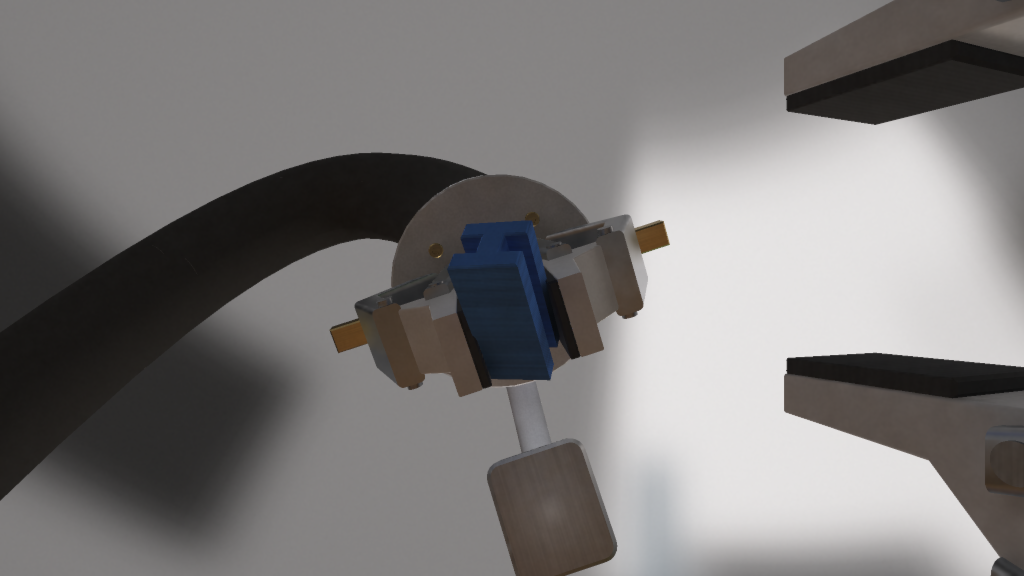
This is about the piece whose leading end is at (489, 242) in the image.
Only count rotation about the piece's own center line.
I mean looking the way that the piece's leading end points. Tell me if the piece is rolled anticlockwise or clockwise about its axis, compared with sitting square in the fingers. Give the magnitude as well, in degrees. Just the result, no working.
25.2 degrees anticlockwise

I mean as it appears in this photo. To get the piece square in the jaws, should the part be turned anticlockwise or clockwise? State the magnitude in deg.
25.2 degrees anticlockwise
